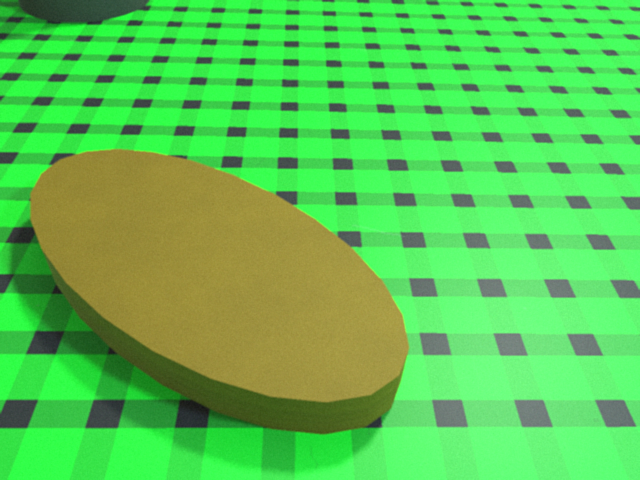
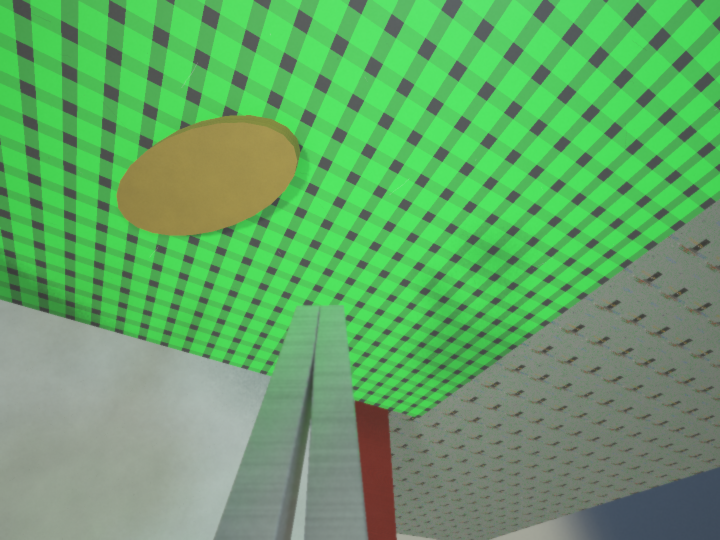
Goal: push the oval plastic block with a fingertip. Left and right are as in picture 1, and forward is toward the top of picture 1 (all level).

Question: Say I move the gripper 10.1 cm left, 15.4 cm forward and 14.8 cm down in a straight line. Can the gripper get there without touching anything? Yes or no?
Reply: Yes
